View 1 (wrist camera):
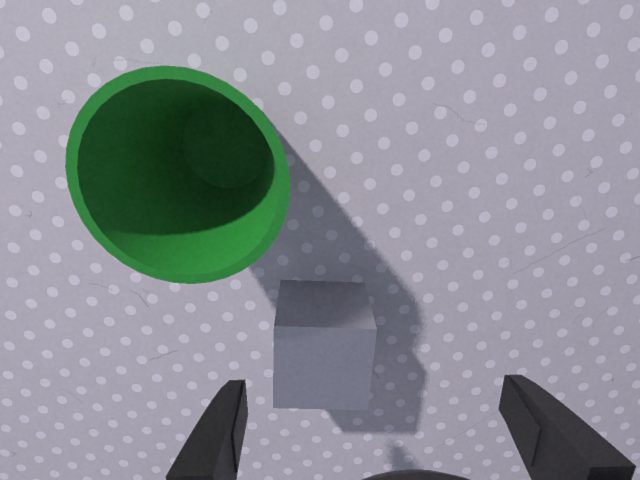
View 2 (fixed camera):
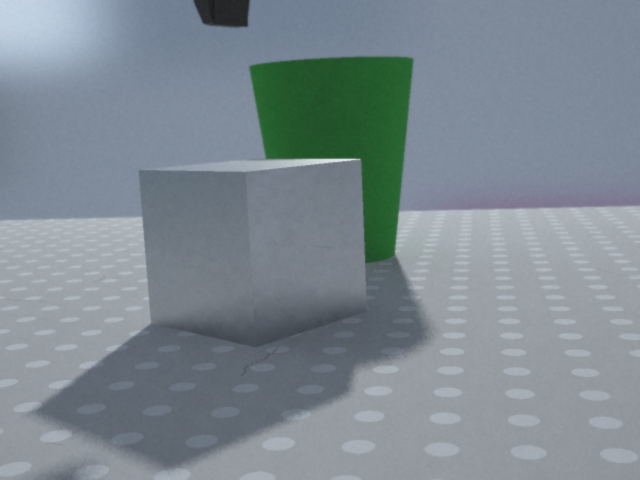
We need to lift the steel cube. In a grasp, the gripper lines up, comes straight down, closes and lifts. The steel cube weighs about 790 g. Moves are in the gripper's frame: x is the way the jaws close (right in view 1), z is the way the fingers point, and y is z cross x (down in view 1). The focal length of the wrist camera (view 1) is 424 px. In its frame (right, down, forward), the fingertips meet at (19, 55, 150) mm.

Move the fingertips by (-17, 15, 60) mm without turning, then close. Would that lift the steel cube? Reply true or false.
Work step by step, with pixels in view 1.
Open fingertips: (231, 336) and (411, 333)
Their height above the table: 30 mm
Way in: clear.
The fingers overlap it by 16 mm from their tips.
Width at the pads: 46 mm
Once gripped, the pads press on it head-on.
Weight: about 790 g
Center of mass: (321, 341), 8 mm horizontally from the middle of where it's gripped
The pads can hold that.
Answer: true
